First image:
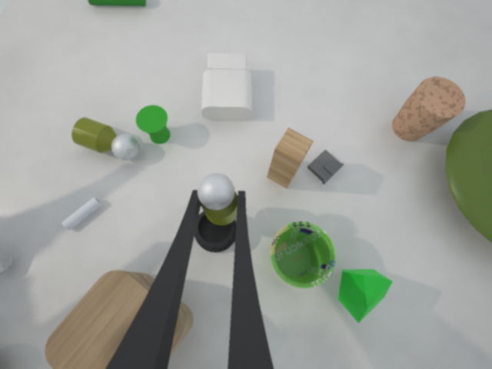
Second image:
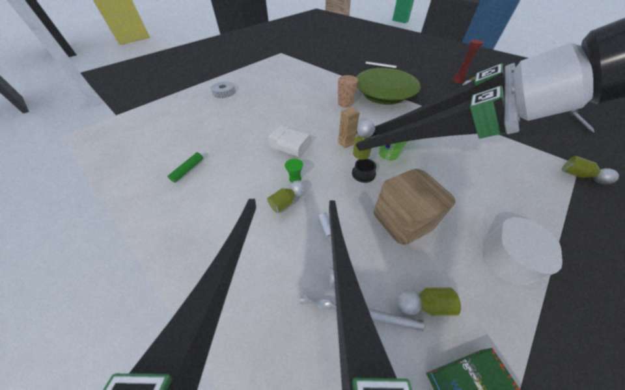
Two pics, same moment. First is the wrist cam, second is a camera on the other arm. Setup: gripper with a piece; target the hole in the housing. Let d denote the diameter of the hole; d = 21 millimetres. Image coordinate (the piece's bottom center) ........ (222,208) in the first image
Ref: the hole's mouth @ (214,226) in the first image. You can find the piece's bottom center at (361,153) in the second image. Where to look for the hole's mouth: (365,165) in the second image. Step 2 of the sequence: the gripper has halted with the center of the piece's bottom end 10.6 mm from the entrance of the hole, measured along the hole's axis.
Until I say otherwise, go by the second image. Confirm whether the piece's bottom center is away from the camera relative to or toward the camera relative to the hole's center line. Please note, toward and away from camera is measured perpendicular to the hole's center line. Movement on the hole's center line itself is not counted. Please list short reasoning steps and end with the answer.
Bottom at (361,153), hole at (365,165)
Gap along the axis ≈ 10.6 mm
Pushed straight in, it lands at (359,160)
Its miss has a component of 3.7 px away from the camera
Scale that way ≈ 0.56 px/mm
Offset = 3.7 / 0.56 = 6.6 mm
Answer: away
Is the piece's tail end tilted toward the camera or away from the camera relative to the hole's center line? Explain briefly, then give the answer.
If it were straight, the piece would be seen about 50° from end-on
It's seen about 48° from end-on
Its tail end leans 50 - 48 = 2° toward the camera, so its bottom points away from the camera
Answer: toward
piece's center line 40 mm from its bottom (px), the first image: (215,188)
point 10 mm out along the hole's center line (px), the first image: (213,223)
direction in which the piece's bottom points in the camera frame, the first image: [0.01, 0.33, 0.94]
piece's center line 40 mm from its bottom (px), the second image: (366,124)
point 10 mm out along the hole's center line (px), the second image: (367,158)
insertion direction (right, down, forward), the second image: [0.01, 0.63, 0.78]
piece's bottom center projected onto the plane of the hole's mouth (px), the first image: (222,212)
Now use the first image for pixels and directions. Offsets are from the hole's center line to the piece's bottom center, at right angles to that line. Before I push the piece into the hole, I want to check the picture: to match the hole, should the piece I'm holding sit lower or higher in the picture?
lower
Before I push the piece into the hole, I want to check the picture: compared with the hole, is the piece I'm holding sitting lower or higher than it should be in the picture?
higher
